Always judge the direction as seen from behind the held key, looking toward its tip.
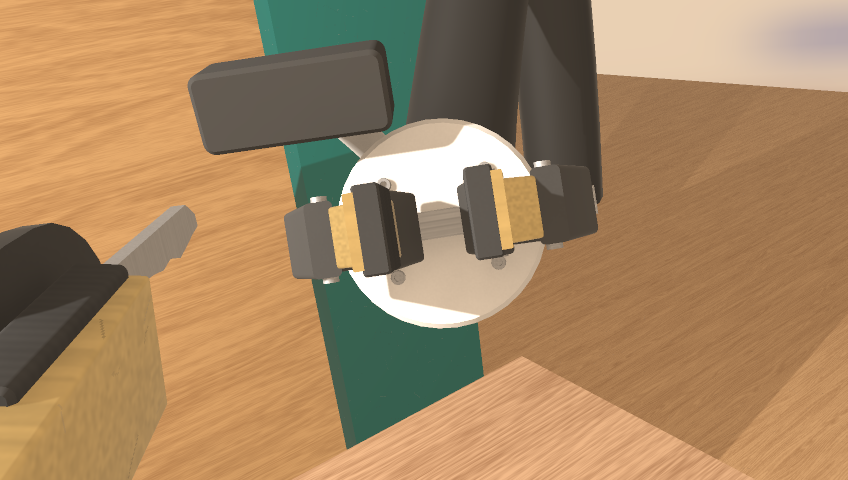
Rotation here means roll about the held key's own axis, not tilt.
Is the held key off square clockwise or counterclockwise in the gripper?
Counterclockwise
